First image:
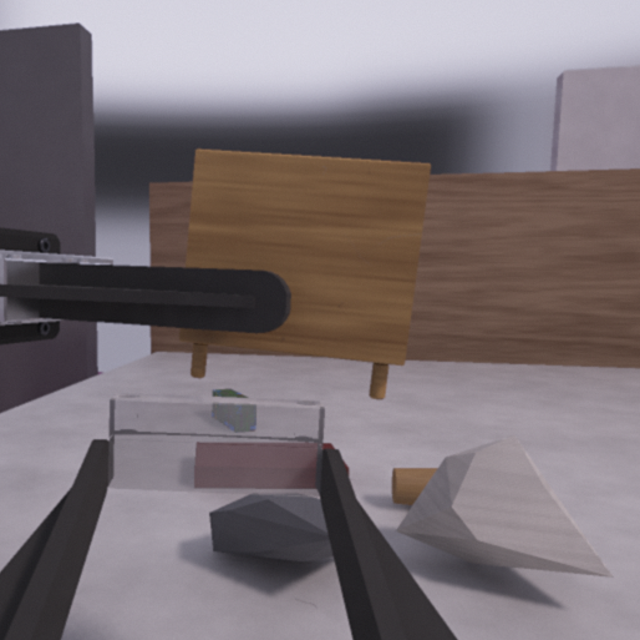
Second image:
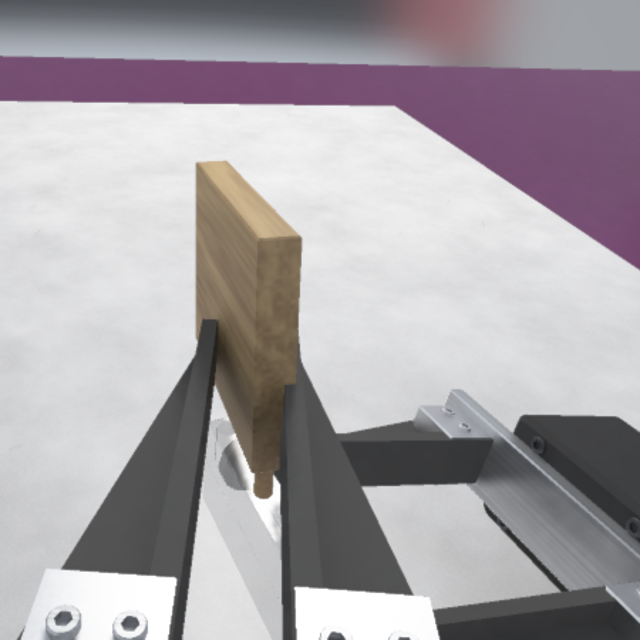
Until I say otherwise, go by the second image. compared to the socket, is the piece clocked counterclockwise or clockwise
clockwise
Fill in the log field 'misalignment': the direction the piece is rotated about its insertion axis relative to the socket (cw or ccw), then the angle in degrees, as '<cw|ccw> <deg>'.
cw 8
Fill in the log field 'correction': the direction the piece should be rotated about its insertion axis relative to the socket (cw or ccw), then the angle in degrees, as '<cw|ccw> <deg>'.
ccw 8
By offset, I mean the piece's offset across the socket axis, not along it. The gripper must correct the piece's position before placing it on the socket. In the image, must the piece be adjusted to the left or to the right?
To the right
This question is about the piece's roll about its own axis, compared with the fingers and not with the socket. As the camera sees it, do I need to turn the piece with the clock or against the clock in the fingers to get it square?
with
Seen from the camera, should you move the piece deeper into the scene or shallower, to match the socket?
Shallower
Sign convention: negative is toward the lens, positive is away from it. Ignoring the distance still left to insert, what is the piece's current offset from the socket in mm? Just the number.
16
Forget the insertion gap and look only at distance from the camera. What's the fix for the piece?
Move it toward the camera.
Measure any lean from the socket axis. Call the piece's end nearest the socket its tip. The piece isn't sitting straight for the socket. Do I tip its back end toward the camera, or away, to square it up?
Toward
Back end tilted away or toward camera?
away
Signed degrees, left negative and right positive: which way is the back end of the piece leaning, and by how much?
-2°
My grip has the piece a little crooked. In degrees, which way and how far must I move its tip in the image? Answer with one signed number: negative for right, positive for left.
2°
